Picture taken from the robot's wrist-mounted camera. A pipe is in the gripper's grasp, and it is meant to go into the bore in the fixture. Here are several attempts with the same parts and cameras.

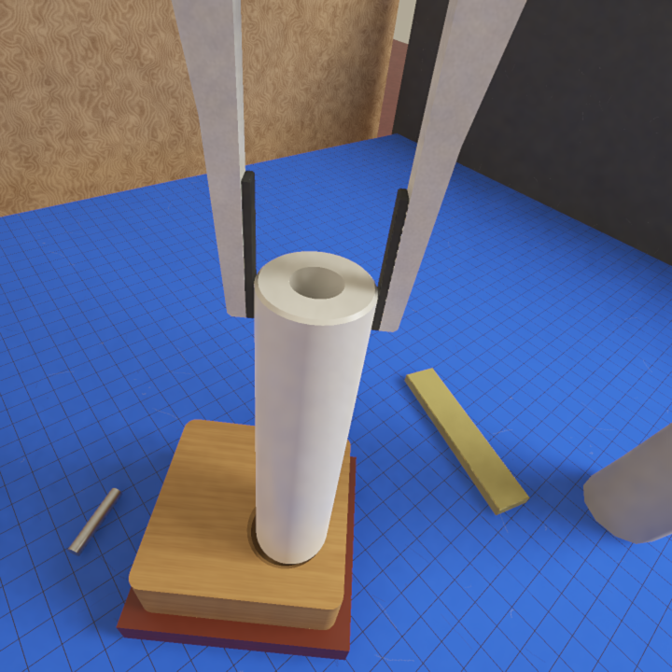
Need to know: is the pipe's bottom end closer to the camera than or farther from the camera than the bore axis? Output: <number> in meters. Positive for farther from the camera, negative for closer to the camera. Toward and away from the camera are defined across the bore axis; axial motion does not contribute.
-0.0002

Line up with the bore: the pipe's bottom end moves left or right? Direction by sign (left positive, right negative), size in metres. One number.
0.0023
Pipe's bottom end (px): (292, 527)
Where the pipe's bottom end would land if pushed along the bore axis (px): (291, 527)

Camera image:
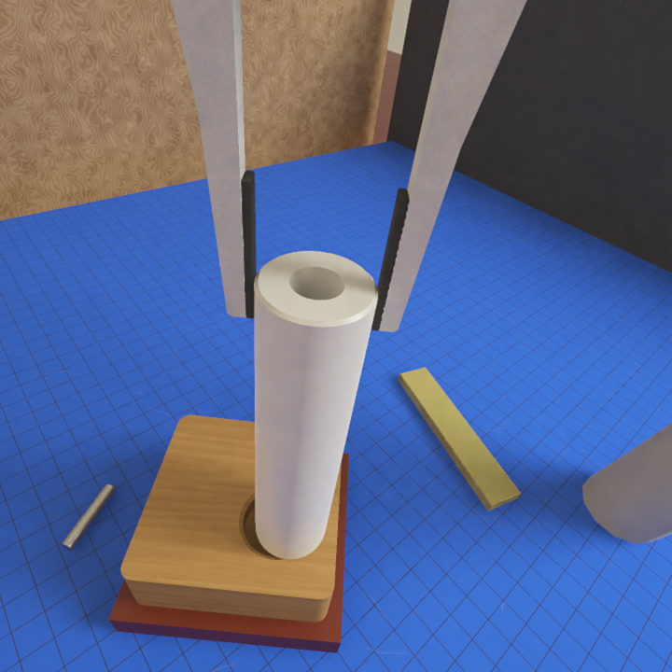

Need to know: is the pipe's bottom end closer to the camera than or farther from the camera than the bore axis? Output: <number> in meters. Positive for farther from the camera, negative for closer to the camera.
-0.0016

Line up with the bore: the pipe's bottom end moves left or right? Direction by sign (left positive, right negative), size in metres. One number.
0.0059
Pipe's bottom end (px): (291, 522)
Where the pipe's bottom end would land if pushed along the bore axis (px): (291, 523)

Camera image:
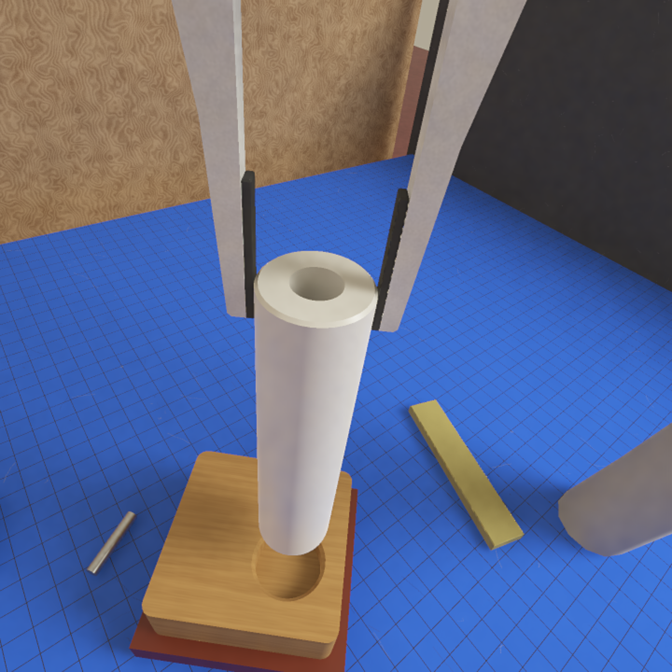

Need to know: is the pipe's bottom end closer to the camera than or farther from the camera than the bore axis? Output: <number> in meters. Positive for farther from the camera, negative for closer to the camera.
0.0086

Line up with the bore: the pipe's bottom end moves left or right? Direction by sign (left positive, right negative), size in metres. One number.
0.0005
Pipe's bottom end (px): (294, 519)
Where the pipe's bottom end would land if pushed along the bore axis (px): (291, 543)

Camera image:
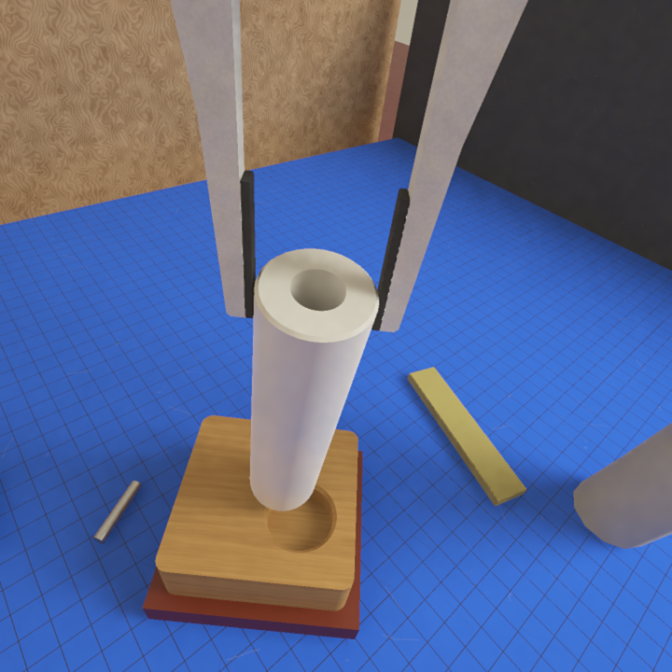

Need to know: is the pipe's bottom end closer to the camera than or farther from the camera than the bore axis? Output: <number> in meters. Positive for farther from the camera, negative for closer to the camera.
0.0132

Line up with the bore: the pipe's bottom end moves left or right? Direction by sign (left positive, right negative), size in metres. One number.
-0.0102
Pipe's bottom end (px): (283, 477)
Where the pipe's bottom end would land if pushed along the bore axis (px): (282, 489)
